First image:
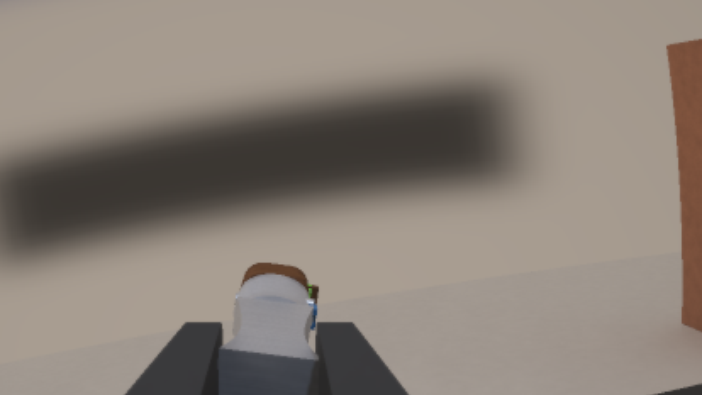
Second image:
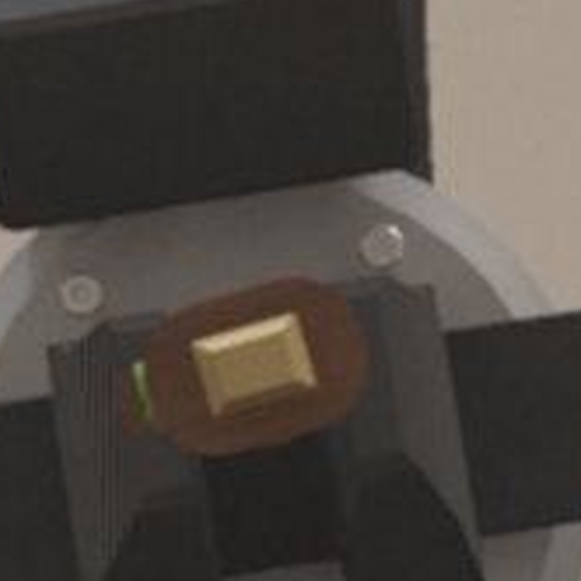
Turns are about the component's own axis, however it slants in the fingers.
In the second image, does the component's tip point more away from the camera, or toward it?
Toward
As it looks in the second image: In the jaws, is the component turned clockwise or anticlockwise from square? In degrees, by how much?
7° anticlockwise
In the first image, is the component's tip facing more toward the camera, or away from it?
Away
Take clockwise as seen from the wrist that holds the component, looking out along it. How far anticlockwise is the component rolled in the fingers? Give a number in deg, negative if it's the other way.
-7
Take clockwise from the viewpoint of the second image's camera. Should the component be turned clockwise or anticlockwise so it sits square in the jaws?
Clockwise
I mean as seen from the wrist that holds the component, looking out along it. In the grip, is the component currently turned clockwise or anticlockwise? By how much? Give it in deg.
7° clockwise
